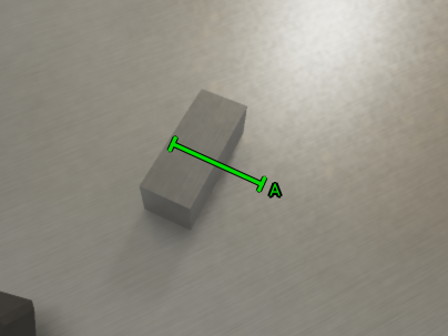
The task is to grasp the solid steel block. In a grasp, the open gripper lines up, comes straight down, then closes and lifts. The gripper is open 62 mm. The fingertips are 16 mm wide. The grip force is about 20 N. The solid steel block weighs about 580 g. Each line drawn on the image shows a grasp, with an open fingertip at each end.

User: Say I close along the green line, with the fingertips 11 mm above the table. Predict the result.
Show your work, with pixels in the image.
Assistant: Open fingertips: (172, 143) and (261, 184)
Way in: clear.
The fingers overlap it by 18 mm from their tips.
Width at the pads: 31 mm
Once gripped, the pads press on it head-on.
Weight: about 580 g
Center of mass: (196, 157), 4 mm horizontally from the middle of where it's gripped
The pads can hold that.
Answer: It's held firmly, and lifts cleanly.
